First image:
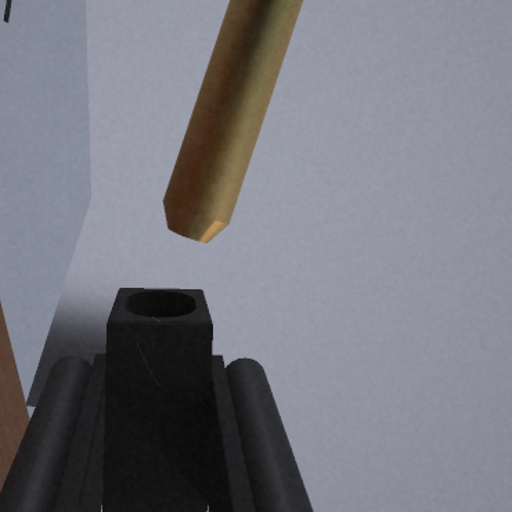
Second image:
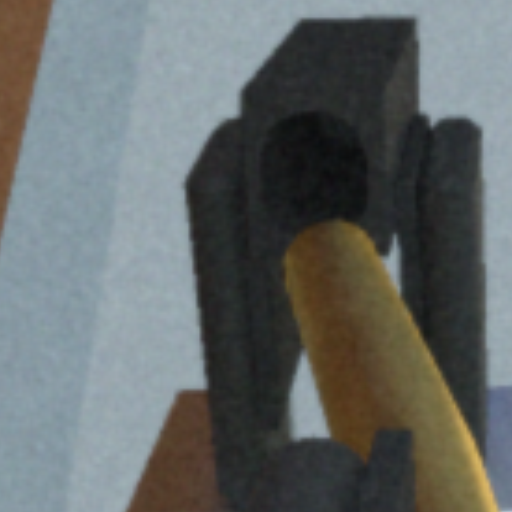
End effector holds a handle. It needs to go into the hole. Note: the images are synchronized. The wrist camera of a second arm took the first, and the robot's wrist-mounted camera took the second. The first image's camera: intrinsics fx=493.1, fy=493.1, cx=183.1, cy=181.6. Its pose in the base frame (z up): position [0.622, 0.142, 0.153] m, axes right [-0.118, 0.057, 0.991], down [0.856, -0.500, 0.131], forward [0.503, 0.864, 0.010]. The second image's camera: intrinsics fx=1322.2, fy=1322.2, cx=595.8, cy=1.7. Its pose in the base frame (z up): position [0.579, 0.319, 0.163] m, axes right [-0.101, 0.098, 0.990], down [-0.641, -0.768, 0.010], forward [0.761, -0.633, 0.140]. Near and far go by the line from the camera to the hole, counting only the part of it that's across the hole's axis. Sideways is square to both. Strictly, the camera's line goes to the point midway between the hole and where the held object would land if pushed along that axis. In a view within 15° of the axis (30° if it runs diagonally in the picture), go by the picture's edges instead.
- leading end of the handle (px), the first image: (187, 235)
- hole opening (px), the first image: (160, 302)
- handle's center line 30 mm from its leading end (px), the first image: (245, 60)
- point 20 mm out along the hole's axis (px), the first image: (163, 187)
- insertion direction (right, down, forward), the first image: [-0.03, 1.00, 0.04]
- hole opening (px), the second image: (314, 177)
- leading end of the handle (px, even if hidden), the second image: (333, 267)
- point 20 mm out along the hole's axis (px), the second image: (278, 245)
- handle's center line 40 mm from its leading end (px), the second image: (403, 443)
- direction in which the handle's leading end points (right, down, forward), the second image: [-0.32, -0.15, 0.93]
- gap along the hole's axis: 12.7 mm
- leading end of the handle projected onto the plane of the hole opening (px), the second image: (351, 222)
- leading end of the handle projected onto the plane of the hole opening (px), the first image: (185, 313)
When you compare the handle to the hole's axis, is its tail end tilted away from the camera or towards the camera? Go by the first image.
away
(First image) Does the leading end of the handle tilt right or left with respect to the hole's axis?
left
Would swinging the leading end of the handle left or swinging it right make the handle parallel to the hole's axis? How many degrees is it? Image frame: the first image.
right, 16.8°
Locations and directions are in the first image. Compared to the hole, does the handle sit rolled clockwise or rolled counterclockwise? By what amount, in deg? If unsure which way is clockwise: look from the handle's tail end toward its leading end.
counterclockwise, 24.3°
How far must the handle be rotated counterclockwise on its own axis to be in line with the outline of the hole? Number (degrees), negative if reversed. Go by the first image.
-24.3
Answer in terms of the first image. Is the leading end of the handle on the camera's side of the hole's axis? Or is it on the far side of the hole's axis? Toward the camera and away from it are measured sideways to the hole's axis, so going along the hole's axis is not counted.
camera's side
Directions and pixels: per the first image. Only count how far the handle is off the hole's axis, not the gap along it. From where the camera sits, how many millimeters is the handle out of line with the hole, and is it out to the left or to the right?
4.1 mm, to the right
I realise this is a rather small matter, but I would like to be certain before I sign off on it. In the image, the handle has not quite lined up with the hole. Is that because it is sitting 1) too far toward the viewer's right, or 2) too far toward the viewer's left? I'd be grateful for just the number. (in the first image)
1
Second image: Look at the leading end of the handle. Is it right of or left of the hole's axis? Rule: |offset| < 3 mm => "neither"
right
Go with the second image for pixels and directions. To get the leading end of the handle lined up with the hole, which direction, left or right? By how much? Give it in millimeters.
left, 5.9 mm
